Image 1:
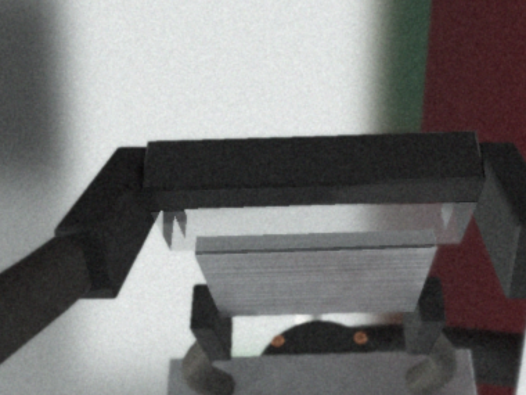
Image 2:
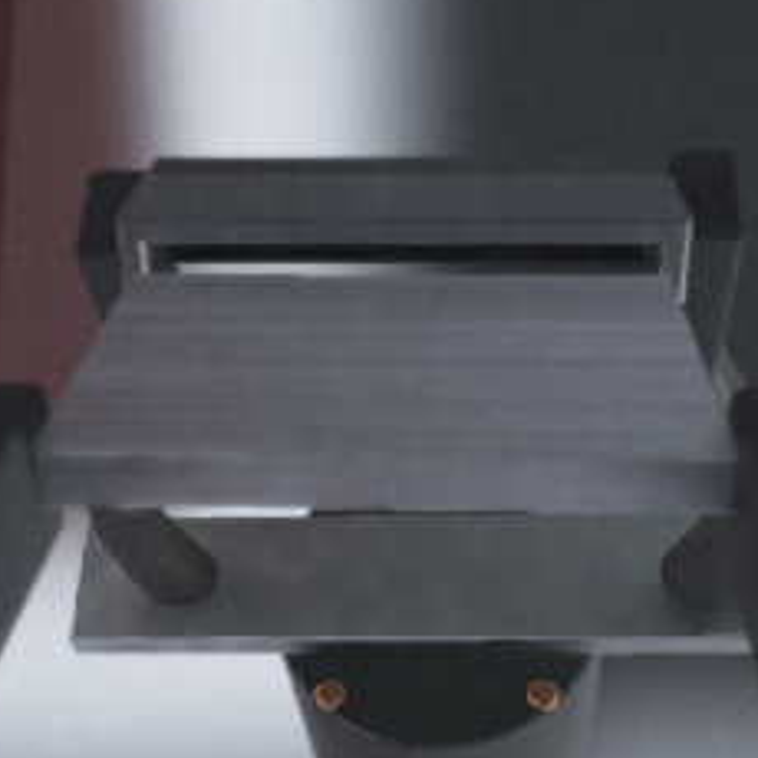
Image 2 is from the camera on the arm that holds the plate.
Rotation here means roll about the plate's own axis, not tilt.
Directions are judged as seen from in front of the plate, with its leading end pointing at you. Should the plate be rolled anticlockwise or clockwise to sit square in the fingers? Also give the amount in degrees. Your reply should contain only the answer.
0.0°
